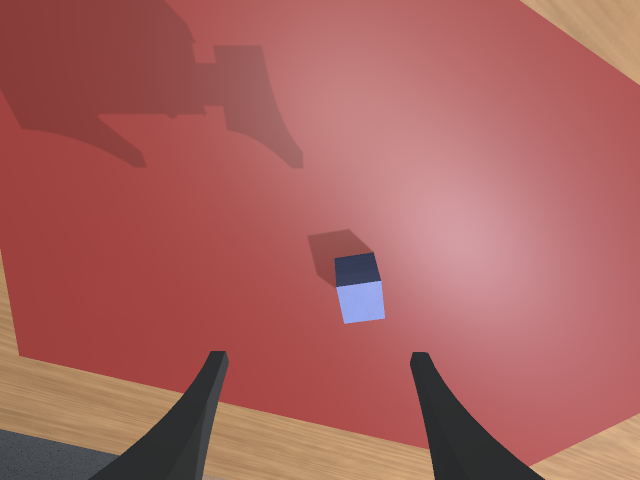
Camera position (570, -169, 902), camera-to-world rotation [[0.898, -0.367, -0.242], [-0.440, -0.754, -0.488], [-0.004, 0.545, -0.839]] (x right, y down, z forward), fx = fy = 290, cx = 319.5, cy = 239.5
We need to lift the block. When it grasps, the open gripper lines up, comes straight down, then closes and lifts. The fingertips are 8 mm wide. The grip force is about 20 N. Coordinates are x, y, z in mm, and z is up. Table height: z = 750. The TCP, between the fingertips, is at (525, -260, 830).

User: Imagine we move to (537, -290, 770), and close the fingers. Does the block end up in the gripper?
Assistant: Yes.

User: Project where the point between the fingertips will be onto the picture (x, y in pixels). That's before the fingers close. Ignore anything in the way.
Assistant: (359, 292)

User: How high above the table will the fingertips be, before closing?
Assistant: 20 mm

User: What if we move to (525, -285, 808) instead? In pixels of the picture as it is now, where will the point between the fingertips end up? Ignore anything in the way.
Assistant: (341, 345)

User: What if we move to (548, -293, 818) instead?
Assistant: (394, 359)
